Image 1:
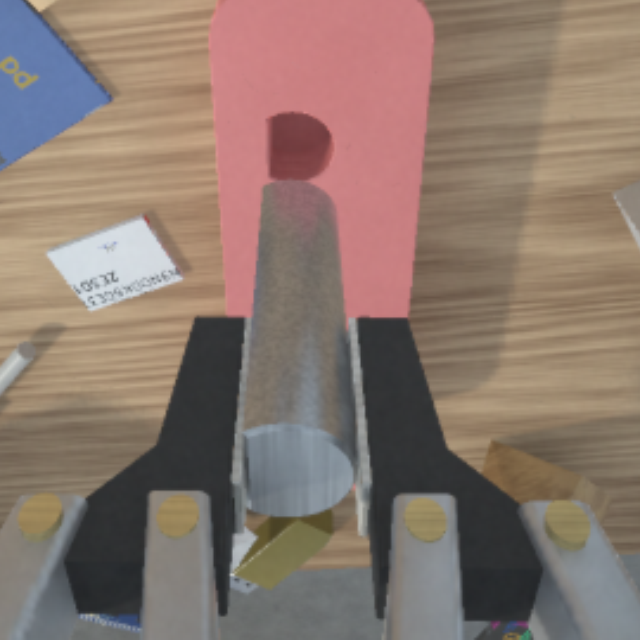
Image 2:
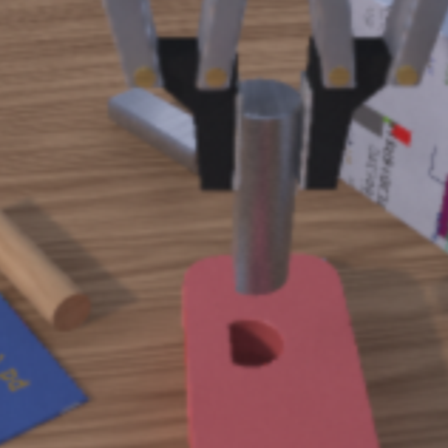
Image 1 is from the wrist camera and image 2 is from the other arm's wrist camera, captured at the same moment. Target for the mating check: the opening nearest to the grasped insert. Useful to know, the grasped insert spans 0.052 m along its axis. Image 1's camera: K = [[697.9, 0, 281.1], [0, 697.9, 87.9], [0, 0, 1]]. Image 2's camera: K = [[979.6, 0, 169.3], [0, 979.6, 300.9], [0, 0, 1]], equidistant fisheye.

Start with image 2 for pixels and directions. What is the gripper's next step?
It's lined up and straight, so push it straight in.
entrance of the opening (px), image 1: [292, 149]
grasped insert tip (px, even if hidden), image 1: [290, 216]
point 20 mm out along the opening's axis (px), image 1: [291, 202]
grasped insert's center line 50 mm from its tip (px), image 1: [286, 458]
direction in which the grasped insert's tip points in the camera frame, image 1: [0.02, -0.46, 0.89]
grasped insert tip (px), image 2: [253, 273]
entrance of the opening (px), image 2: [249, 342]
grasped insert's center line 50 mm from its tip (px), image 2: [262, 105]
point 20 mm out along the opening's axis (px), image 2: [253, 287]
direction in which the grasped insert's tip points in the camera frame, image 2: [0.01, 0.74, 0.67]
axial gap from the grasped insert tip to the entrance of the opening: 24.5 mm
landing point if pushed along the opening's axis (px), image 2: [249, 342]
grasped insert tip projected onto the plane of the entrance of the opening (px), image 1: [291, 148]
